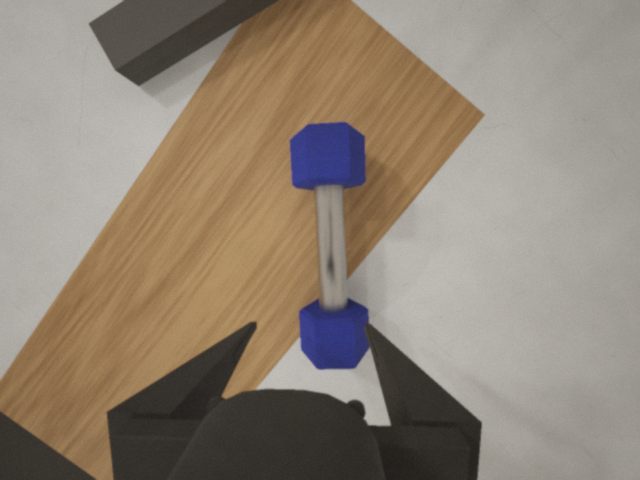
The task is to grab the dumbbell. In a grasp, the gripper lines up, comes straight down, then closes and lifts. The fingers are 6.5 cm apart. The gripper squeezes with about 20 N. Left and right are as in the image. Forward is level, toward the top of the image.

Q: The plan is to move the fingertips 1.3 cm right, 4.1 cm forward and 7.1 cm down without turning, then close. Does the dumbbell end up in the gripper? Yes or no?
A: Yes

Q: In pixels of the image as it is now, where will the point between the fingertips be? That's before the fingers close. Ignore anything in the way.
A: [330, 244]

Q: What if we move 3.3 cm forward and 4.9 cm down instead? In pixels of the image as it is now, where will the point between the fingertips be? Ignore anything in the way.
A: [314, 257]

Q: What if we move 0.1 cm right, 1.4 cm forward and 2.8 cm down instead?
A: [313, 288]

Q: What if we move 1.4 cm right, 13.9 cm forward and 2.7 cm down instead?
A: [333, 104]

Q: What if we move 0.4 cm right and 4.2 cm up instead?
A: [312, 371]
